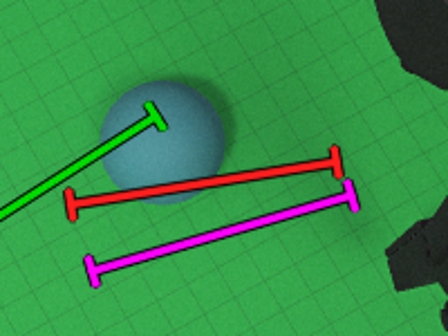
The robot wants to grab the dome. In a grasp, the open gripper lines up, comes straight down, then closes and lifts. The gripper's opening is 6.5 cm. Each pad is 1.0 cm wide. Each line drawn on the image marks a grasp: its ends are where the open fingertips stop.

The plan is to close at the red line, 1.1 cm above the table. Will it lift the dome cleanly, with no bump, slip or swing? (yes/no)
no
